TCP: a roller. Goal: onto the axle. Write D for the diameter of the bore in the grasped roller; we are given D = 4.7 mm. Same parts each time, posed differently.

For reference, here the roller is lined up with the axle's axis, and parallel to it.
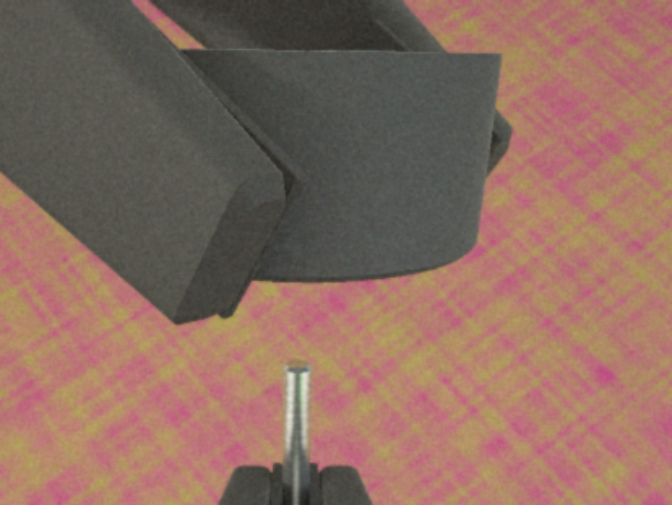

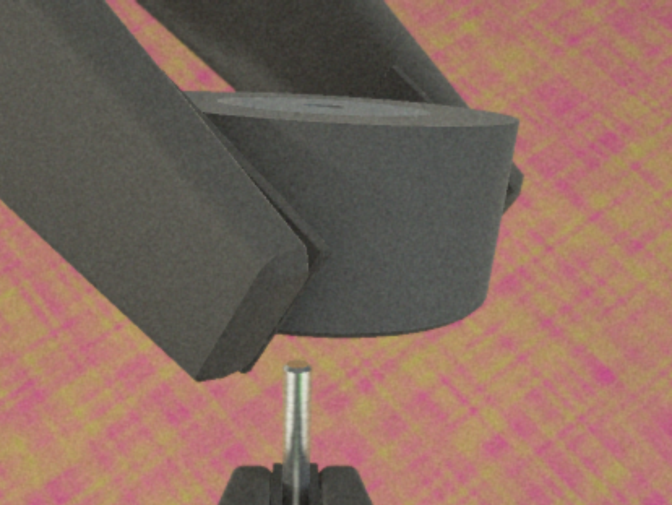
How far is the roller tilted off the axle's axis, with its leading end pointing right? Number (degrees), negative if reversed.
-2
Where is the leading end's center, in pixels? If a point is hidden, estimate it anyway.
(312, 281)
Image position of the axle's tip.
(297, 363)
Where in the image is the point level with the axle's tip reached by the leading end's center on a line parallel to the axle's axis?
(310, 366)
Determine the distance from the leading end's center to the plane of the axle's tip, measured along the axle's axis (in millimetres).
11 mm

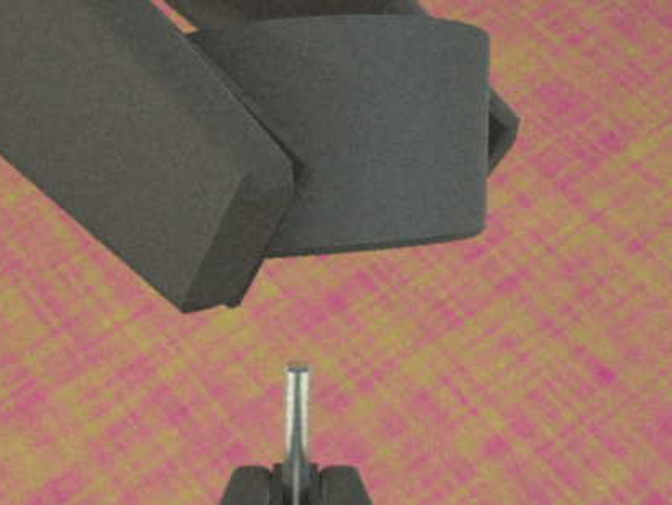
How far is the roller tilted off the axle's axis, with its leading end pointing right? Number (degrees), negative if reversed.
5
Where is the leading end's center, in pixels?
(306, 245)
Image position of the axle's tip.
(297, 363)
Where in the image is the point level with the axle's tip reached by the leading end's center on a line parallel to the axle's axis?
(304, 365)
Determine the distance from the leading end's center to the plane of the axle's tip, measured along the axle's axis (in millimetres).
16 mm

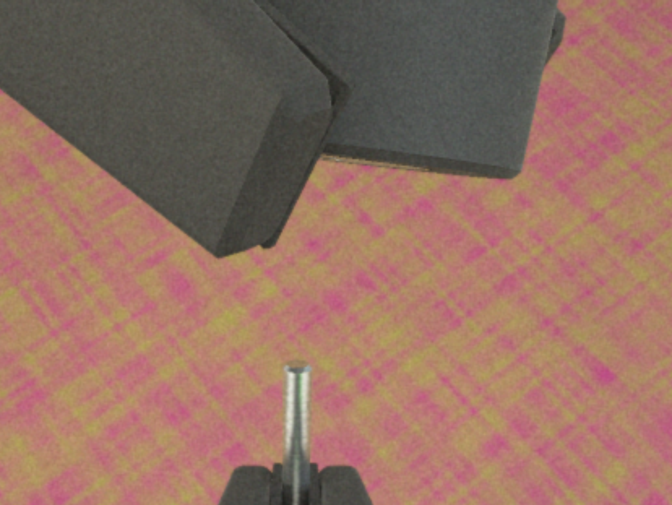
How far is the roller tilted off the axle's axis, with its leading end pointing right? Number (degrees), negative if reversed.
-5
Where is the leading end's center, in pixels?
(326, 157)
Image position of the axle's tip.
(297, 363)
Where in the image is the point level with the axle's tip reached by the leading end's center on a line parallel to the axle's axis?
(320, 372)
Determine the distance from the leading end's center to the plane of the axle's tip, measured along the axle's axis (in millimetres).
26 mm

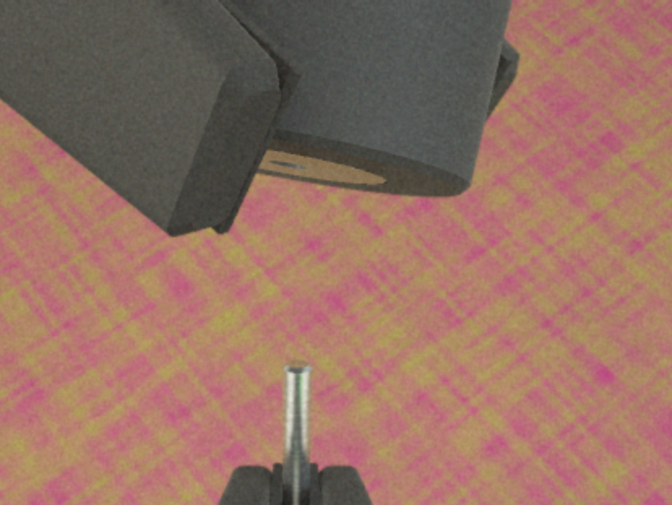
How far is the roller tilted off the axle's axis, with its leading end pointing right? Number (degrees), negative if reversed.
-9
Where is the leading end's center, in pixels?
(288, 164)
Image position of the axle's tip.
(297, 363)
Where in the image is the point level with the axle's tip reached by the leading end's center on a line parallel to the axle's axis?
(287, 362)
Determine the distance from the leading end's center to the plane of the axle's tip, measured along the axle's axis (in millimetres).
25 mm

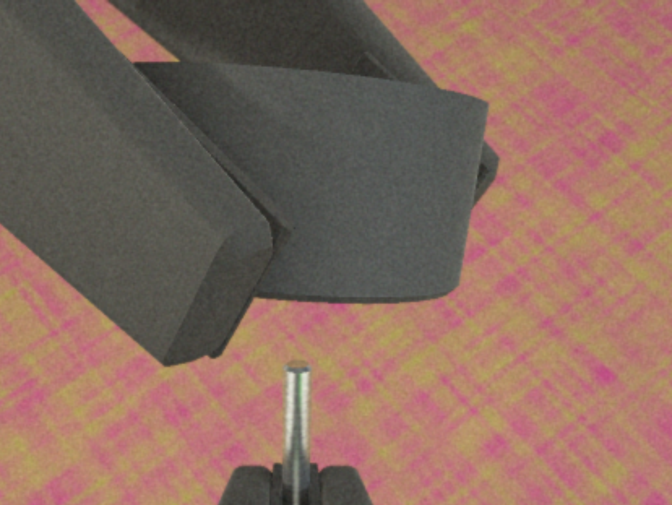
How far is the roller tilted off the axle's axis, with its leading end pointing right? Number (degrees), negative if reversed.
-4
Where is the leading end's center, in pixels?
(283, 271)
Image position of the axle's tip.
(297, 363)
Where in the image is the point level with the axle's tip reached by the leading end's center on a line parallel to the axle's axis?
(283, 369)
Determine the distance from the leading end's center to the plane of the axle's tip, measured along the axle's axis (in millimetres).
13 mm

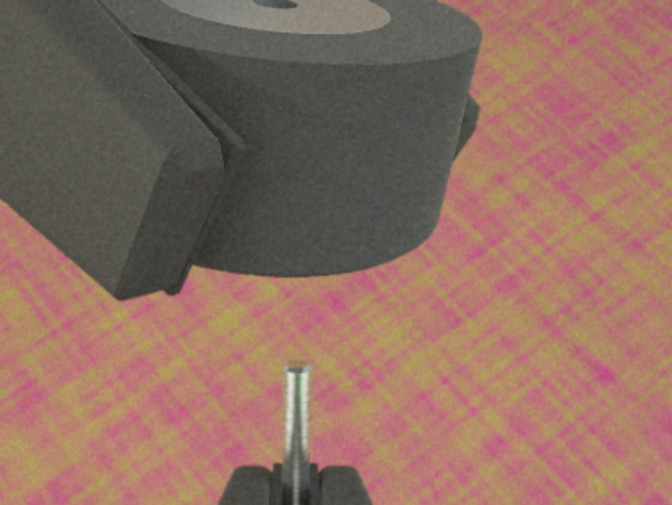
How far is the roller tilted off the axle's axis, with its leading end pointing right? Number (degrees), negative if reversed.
-5
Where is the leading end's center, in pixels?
(263, 193)
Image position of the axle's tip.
(297, 363)
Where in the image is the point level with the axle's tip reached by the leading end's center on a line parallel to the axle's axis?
(265, 359)
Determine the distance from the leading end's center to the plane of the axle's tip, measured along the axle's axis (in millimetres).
21 mm

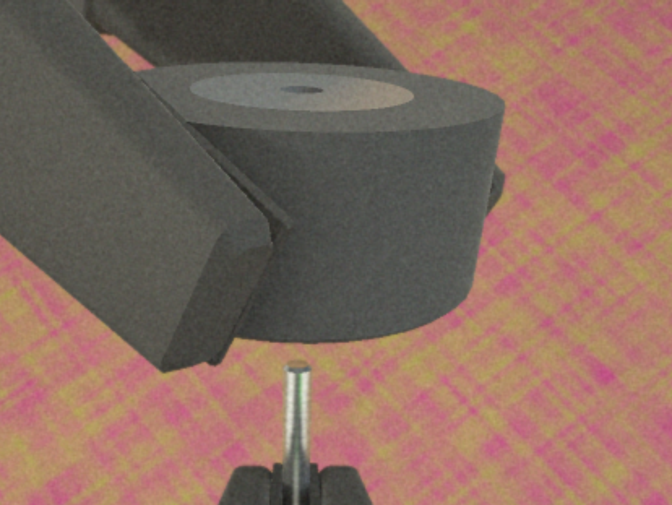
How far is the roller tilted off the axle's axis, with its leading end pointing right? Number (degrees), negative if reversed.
-1
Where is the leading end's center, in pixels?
(296, 269)
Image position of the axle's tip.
(297, 363)
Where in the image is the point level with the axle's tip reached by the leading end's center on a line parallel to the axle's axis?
(294, 369)
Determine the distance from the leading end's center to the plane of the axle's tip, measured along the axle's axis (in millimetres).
13 mm
